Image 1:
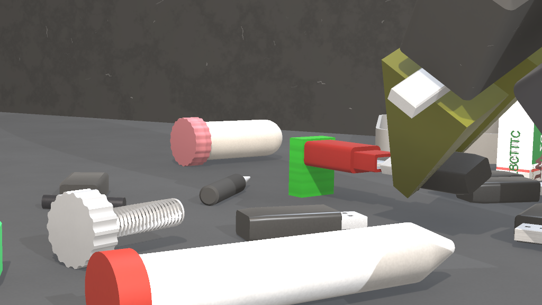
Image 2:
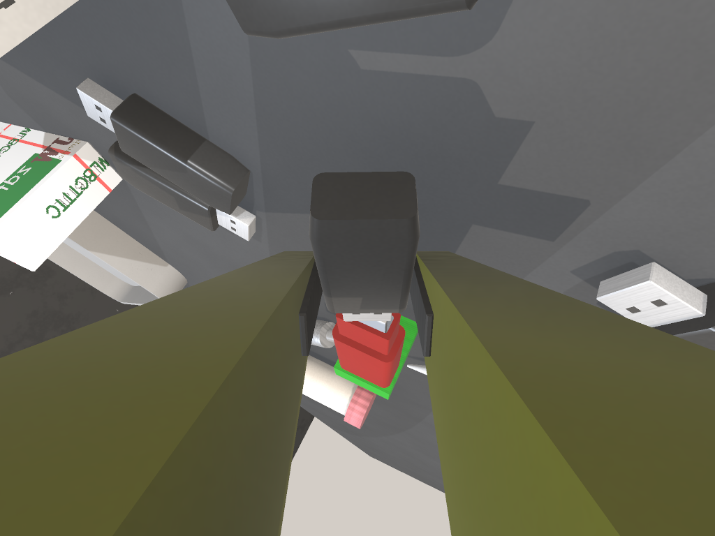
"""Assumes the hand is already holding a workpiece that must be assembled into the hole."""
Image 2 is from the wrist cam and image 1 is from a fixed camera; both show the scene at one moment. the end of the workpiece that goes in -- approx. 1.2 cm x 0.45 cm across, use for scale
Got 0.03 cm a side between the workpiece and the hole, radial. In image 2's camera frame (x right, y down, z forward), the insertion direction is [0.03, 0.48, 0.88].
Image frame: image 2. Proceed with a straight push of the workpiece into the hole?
Not yet. Roll the workpiece 25.5° clockwise, as seen from its tail end. Then guide it straight in.

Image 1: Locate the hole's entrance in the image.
(386, 162)

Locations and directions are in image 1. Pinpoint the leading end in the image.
(389, 162)

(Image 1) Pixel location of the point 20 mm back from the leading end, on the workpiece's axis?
(424, 167)

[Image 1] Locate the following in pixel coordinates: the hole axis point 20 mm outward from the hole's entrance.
(421, 167)

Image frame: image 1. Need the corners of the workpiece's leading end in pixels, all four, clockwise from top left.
(379, 164), (396, 151), (399, 160), (381, 173)

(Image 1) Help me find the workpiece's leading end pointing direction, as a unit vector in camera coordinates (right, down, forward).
[-0.63, -0.10, 0.77]

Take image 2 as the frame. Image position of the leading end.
(367, 313)

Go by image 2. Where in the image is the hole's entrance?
(368, 315)

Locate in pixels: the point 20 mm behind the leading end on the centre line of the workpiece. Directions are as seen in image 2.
(366, 277)

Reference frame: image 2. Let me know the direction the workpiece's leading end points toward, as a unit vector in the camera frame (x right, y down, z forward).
[0.03, 0.48, 0.88]

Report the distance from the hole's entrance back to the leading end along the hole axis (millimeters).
1.3 mm

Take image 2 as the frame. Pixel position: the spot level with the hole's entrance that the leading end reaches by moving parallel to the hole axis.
(367, 315)

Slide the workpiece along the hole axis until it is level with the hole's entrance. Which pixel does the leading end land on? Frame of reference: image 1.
(387, 162)

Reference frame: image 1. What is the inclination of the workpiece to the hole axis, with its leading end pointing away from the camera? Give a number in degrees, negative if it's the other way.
0.0
